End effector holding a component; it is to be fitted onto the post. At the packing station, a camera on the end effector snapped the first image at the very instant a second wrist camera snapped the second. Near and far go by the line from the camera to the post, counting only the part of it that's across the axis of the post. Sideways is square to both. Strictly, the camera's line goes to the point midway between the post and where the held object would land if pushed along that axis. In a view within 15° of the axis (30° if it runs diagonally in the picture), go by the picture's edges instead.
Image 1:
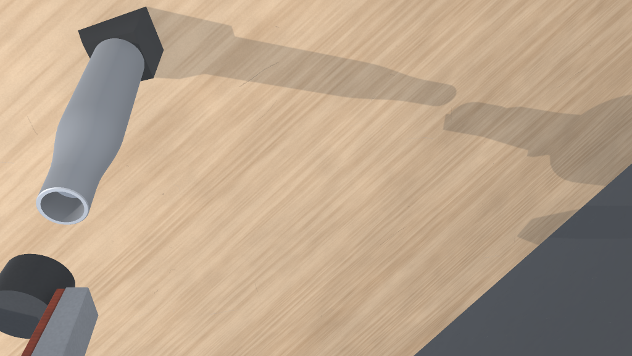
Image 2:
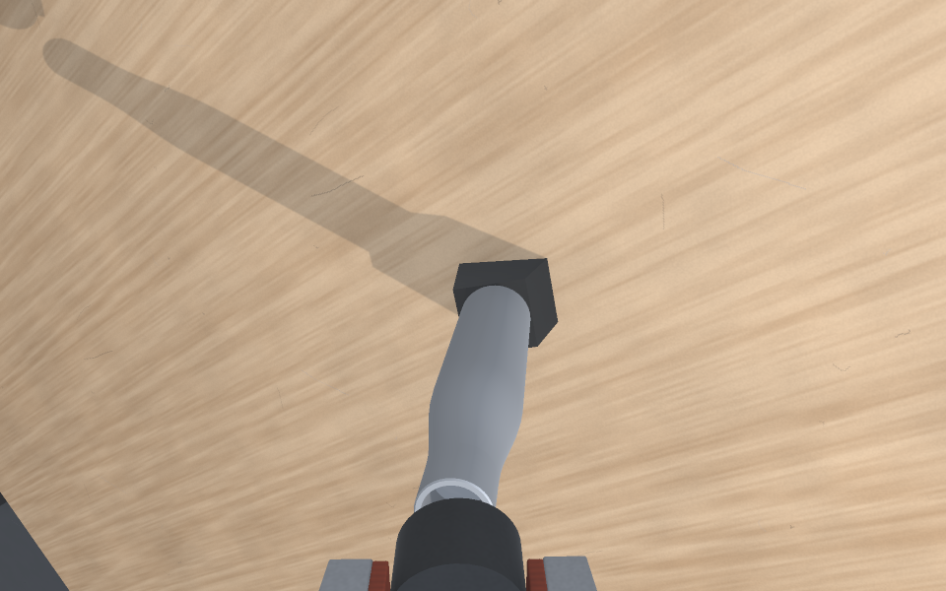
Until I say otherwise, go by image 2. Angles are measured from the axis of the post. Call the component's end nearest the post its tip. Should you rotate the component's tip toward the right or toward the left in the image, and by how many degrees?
Toward the right, 7°

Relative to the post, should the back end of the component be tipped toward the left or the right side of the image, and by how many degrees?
Toward the left side, 7 degrees

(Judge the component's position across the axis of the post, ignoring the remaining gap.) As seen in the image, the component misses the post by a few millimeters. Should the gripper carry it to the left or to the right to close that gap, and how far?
To the left, 2 mm

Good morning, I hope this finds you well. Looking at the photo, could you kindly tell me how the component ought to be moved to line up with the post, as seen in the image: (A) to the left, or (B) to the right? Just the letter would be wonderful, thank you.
A

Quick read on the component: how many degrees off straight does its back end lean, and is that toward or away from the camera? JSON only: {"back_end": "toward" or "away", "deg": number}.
{"back_end": "away", "deg": 2}

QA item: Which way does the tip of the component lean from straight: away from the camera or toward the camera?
The tip leans 2° toward the camera.

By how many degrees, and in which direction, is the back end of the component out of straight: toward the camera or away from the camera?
2°, away from the camera

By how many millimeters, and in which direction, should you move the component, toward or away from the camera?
10 mm away from the camera
